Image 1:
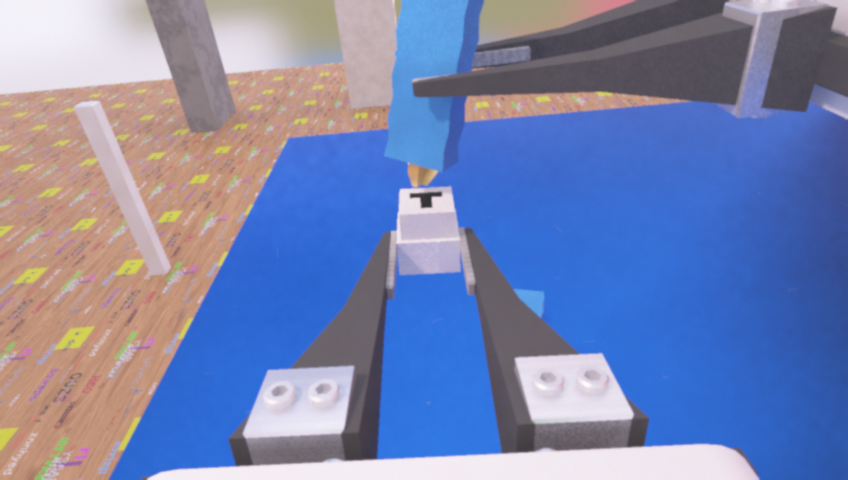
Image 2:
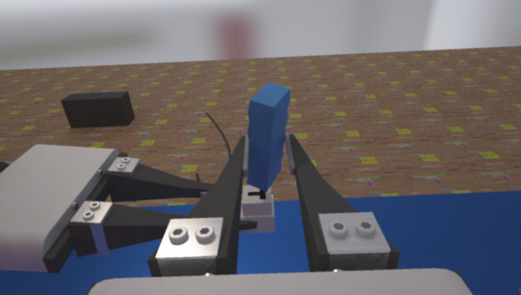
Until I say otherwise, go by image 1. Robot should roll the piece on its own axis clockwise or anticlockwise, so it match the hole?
anticlockwise
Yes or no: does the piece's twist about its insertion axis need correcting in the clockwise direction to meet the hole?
No
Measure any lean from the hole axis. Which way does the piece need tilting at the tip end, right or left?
Right
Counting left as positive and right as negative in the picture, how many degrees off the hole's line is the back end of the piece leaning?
-10.3°
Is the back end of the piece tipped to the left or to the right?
right
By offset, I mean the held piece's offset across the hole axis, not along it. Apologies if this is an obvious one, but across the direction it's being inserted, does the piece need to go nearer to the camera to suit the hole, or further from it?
nearer
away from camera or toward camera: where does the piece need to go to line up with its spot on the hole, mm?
toward camera, 4.7 mm
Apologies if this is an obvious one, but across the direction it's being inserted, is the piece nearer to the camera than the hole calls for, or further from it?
further
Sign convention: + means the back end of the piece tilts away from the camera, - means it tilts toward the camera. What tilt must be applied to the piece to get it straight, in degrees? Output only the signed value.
-5.0
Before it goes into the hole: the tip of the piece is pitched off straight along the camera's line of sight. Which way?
Toward the lens
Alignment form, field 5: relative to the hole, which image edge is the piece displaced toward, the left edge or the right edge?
Left edge
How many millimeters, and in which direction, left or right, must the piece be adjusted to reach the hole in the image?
2.5 mm, right
